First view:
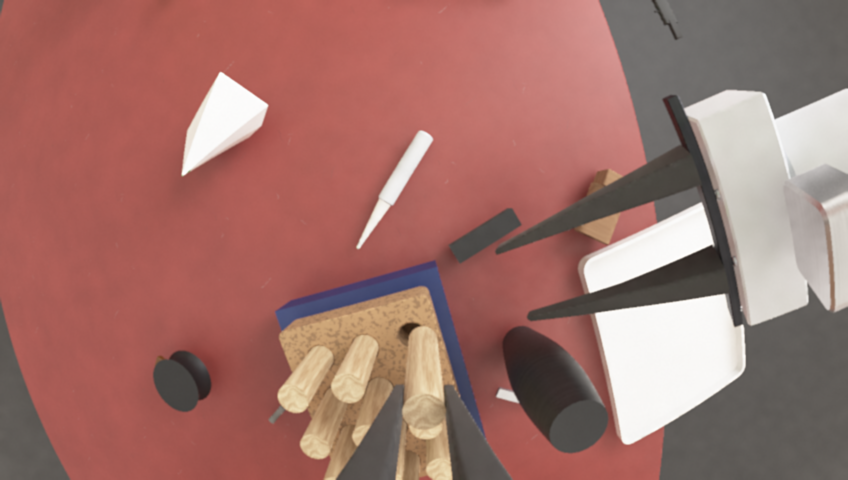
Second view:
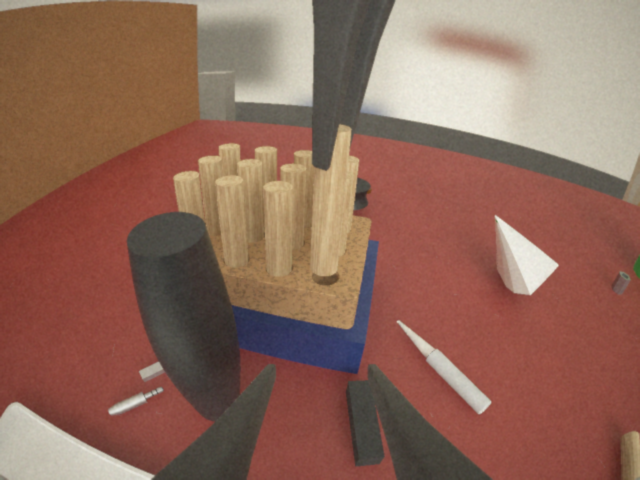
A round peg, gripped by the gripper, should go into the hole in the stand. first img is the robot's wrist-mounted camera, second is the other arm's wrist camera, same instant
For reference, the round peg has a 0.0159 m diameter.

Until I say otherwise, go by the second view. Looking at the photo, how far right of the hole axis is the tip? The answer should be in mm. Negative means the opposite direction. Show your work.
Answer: Tip at (323, 267), hole at (325, 275)
Gap along the axis ≈ 12.0 mm
Pushed straight in, it lands at (322, 282)
Its miss has a component of 1.9 px left
Scale that way ≈ 1.65 px/mm
Offset = 1.9 / 1.65 = 1.2 mm
=> -1.2
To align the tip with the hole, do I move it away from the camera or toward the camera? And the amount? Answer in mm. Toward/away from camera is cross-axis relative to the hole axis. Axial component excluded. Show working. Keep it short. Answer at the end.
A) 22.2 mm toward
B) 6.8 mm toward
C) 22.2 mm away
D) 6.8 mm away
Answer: The second view: tip at (323, 267), hole at (325, 275)
The first view: tip at (422, 339), hole at (411, 335)
Let g be the gap along the axis, d the offset away from the second view's camera, and s the offset to the right in the second view
s ≈ -1.2 mm
In the second view it looks 4.8 mm out along the axis: 0.77 g + 0.64 d = 4.8
In the first view it looks 6.5 mm across the axis (right is positive): -0.86 d - 0.51 s = 6.5
Solving: g = 11.9 mm, d = -6.8 mm
=> D
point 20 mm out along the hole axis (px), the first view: (410, 347)
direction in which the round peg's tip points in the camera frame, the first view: [-0.01, -0.08, 1.00]
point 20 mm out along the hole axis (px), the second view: (327, 249)
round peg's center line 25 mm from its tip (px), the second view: (326, 230)
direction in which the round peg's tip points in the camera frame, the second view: [-0.05, 0.83, 0.56]
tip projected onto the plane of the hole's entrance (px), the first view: (423, 332)
